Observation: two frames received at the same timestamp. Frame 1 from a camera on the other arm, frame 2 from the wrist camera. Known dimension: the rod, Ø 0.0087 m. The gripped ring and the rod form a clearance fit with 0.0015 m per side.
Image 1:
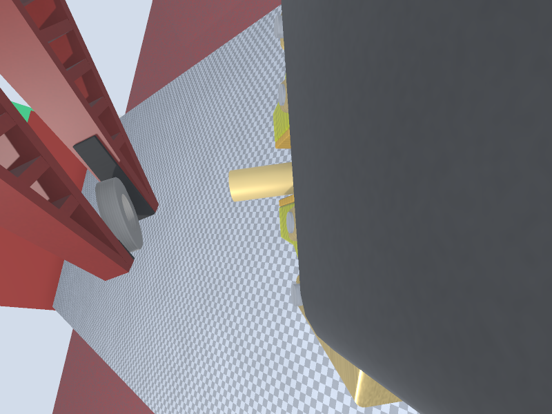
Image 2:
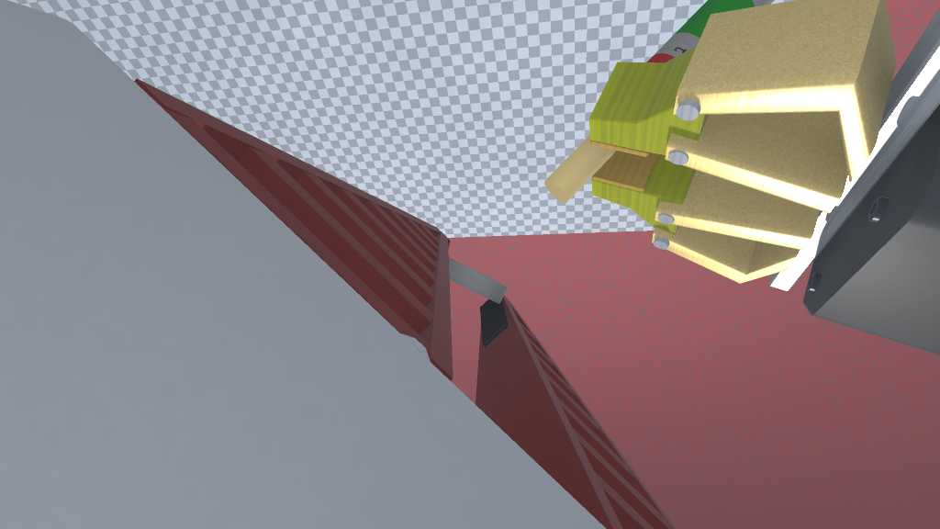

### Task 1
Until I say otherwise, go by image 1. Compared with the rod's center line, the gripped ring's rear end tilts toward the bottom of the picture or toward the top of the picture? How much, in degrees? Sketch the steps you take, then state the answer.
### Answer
Leading end at (129, 213)
10 mm back along its center line: (94, 224)
If it were straight, that would be at (97, 217)
The difference has a component of 6.2 px toward the bottom of the picture
At about 3.45 px/mm, that's 6.2 / 3.45 = 1.8 mm
Its rear end leans asin(1.8 / 10) = 10° that way, so its leading end points toward the top of the picture
=> Down, 10°
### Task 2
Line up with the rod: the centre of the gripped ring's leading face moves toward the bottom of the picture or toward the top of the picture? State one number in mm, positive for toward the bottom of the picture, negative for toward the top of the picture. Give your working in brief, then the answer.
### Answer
Leading end at (129, 213), rod at (232, 186)
Gap along the axis ≈ 31.9 mm
Pushed straight on, it lands at (236, 198)
Its miss has a component of 13.2 px toward the bottom of the picture
Scale that way ≈ 3.59 px/mm
Offset = 13.2 / 3.59 = 3.7 mm
=> -3.7
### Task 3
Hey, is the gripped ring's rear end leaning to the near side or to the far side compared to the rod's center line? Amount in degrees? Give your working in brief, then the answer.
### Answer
Leading end at (129, 213)
10 mm back along its center line: (94, 224)
If it were straight, that would be at (97, 217)
The difference has a component of 4.9 px to the near side
At about 1.87 px/mm, that's 4.9 / 1.87 = 2.6 mm
Its rear end leans asin(2.6 / 10) = 15° that way, so its leading end points to the far side
=> Near side, 15°
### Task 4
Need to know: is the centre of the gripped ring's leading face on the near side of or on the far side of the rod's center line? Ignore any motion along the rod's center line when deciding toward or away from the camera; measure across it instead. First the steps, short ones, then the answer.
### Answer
Image 1: leading end at (129, 213), rod at (232, 186)
Image 2: leading end at (472, 270), rod at (555, 191)
Let g be the gap along the axis, d the offset away from image 1's camera, and s the offset downward in image 1
s ≈ 3.7 mm
In image 1 it looks 30.6 mm out along the axis: 0.98 g - 0.2 d = 30.6
In image 2 it looks -1.4 mm across the axis (right is positive): -0.94 d + 0.35 s = -1.4
Solving: g = 31.8 mm, d = 2.9 mm
=> Far side
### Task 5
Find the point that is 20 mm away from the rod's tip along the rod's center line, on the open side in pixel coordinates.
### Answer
(163, 195)
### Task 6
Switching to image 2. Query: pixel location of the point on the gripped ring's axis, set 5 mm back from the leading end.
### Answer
(464, 286)
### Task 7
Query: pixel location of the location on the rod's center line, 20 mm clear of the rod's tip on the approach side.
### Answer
(507, 241)
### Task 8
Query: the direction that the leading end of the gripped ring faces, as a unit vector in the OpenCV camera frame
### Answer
[0.44, -0.90, 0.04]
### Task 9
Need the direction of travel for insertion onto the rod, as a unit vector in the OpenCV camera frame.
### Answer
[0.69, -0.71, 0.11]
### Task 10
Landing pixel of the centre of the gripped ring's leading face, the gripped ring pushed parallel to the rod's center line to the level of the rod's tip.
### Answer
(548, 192)
